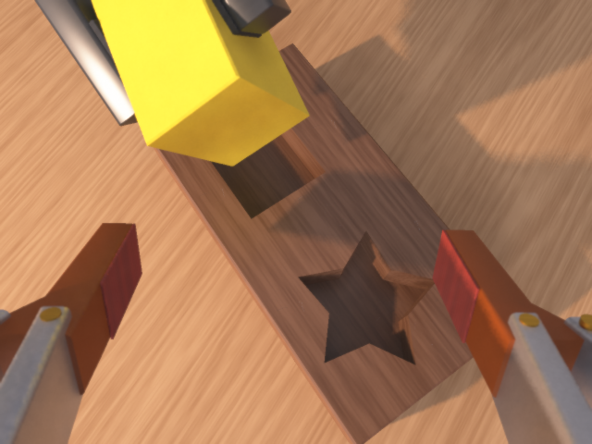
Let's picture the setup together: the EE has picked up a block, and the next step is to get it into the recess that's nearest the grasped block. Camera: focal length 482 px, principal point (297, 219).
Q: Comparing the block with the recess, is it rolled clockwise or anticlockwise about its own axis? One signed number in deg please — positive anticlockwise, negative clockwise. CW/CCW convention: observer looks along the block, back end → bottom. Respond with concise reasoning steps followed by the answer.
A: Across its bottom, its midline runs from (207, 102) to (277, 50)
Matched to the recess, that would run from (212, 109) to (272, 43)
So it's rolled about 13° clockwise
Final answer: -13
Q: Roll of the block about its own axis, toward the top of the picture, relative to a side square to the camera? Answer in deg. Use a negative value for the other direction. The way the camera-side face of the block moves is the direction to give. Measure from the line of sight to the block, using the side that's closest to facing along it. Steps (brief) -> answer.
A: Across its bottom, its midline runs from (207, 102) to (277, 50)
Square to the camera, that would run from (221, 118) to (262, 35)
So it's rolled about 32° toward the bottom of the picture
Final answer: -32
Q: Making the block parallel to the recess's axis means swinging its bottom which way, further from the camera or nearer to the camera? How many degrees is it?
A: Nearer, 13°
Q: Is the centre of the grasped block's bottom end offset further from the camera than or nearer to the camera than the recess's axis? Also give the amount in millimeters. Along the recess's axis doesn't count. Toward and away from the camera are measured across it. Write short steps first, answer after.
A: Bottom at (241, 77), recess at (250, 143)
Gap along the axis ≈ 38.9 mm
Pushed straight in, it lands at (249, 130)
Its miss has a component of 13.0 px further from the camera
Scale that way ≈ 1.96 px/mm
Offset = 13.0 / 1.96 = 6.6 mm
Final answer: Further, 6.6 mm
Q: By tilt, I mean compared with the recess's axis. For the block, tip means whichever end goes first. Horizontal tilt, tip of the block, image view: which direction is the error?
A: Right
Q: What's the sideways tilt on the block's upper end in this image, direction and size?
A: Left, 29°
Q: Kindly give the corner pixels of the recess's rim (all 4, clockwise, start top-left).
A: (179, 116), (250, 76), (325, 171), (251, 219)
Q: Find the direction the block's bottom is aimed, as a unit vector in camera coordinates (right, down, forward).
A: [0.43, 0.03, 0.90]
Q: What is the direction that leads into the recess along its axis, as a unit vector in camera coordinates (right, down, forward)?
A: [-0.01, 0.34, 0.94]
